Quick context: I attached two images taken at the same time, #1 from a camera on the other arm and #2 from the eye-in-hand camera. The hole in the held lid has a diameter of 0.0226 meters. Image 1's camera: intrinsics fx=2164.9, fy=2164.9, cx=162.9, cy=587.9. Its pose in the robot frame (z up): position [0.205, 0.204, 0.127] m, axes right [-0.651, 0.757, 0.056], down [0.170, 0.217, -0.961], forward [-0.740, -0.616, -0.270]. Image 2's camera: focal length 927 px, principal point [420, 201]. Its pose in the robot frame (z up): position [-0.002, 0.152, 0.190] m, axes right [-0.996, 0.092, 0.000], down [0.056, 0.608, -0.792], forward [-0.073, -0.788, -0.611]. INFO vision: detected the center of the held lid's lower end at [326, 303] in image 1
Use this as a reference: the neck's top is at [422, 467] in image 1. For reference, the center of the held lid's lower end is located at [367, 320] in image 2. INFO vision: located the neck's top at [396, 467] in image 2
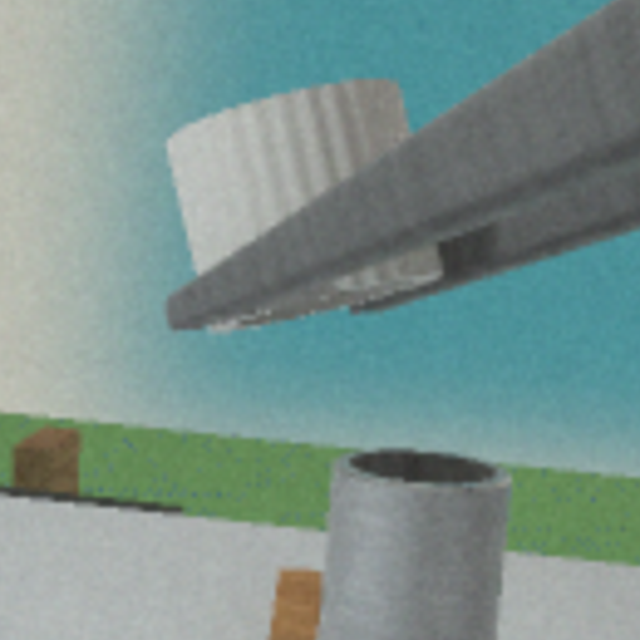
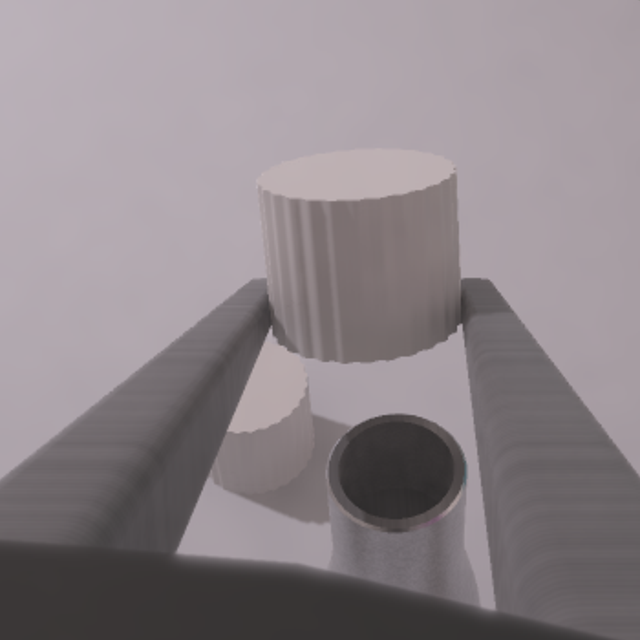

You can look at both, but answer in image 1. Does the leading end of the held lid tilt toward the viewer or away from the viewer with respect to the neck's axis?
toward
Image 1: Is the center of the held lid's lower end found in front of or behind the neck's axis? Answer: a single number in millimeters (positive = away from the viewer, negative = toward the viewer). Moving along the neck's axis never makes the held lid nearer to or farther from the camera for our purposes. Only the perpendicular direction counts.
5
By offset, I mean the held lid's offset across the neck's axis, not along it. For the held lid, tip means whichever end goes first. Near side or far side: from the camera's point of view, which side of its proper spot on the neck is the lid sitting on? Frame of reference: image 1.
Far side
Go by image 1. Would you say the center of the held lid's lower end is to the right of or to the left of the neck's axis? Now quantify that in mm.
left, 13 mm
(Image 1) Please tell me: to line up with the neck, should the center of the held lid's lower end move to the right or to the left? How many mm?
right, 13 mm
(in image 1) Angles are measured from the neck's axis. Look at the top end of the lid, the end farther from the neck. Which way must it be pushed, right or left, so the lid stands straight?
Right
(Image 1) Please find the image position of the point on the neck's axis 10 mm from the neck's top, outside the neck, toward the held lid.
[430, 383]
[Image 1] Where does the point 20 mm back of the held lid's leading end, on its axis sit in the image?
[287, 138]
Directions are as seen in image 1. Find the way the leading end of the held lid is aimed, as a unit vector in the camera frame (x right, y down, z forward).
[0.23, 0.97, 0.04]
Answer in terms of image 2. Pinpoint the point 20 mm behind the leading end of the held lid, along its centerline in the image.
[358, 191]
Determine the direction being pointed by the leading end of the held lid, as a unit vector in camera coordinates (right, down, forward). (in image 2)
[0.05, 0.96, 0.29]
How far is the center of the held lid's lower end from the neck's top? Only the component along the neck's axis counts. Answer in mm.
18 mm
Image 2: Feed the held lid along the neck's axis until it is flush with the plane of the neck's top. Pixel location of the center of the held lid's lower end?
[371, 398]
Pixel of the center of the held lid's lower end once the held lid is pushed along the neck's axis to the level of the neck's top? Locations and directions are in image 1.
[314, 449]
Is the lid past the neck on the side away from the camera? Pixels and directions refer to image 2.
Yes
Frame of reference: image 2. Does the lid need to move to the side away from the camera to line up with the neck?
No
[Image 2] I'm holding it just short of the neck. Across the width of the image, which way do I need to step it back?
To the right.
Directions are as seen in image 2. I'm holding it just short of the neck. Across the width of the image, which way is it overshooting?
To the left.
